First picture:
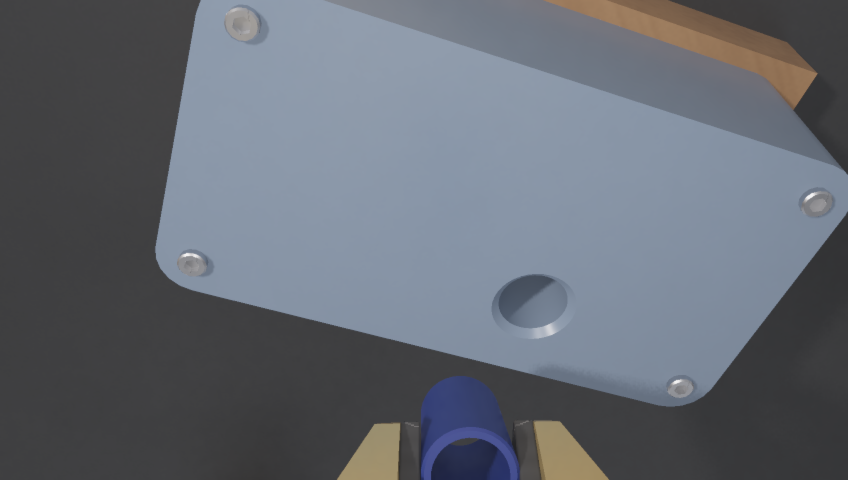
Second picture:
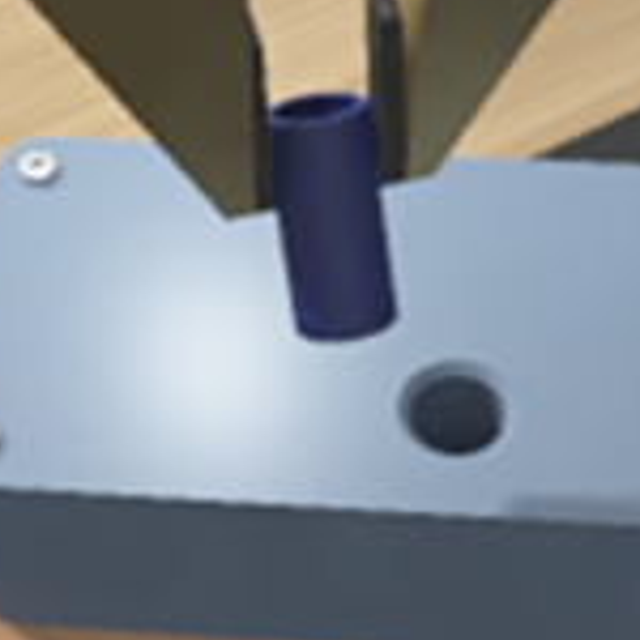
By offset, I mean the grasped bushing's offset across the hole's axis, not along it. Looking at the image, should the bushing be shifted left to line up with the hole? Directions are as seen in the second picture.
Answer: No
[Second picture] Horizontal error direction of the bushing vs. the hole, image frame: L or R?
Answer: L
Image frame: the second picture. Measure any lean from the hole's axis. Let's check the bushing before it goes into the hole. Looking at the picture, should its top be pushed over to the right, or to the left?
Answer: Right
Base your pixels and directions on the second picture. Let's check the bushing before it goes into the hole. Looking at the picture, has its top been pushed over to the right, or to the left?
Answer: Left
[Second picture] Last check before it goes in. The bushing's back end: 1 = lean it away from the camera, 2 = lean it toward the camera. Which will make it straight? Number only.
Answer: 2
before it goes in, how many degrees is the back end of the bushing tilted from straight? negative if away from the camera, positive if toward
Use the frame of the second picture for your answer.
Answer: -30°
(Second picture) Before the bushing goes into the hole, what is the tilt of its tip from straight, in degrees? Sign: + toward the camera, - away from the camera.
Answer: +30°
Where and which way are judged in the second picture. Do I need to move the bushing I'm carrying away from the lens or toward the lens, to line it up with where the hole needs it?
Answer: I need to move it away from the lens.
